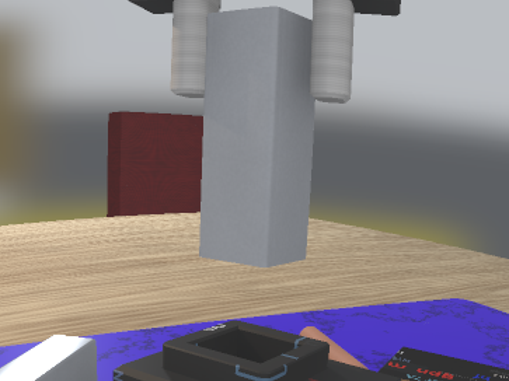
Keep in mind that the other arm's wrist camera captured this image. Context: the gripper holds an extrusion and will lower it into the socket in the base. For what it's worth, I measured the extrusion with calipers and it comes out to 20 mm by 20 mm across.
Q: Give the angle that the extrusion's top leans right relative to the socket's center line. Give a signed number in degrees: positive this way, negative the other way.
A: 0

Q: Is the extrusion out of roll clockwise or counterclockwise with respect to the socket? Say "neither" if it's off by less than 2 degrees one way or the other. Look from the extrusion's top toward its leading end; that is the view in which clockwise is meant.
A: neither

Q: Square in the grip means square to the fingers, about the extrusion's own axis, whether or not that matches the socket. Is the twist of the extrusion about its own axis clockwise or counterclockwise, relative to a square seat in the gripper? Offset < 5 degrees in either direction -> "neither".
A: Clockwise

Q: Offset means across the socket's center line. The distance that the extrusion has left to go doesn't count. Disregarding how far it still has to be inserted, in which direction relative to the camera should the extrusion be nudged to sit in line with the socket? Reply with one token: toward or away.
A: toward

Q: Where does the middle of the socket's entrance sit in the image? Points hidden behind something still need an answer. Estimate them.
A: (248, 342)

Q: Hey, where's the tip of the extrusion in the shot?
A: (253, 257)

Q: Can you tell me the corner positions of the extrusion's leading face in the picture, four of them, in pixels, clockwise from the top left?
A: (196, 256), (243, 248), (308, 258), (265, 268)

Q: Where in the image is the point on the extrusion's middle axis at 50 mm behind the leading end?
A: (262, 56)

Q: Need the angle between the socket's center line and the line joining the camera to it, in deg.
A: 73 degrees

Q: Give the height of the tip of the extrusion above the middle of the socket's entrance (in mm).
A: 21 mm

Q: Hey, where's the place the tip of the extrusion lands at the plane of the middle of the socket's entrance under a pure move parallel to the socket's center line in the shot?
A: (248, 337)

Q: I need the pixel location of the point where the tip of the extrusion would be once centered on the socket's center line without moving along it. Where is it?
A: (253, 260)

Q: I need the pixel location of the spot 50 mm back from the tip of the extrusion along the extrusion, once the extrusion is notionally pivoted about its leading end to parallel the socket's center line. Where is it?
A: (263, 56)
